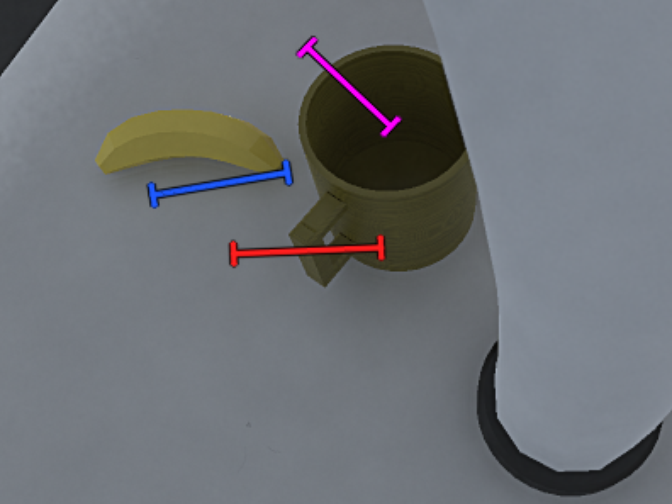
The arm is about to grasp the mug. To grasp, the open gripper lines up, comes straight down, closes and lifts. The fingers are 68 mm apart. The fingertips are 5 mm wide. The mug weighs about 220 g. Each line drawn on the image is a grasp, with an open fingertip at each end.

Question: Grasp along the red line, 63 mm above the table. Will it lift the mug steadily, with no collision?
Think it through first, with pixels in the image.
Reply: Open fingertips: [233, 253] and [380, 247]
Way in: clear.
The fingers overlap it by 7 mm from their tips.
They only catch its edge, so the first finger pushes it aside.
Answer: No.
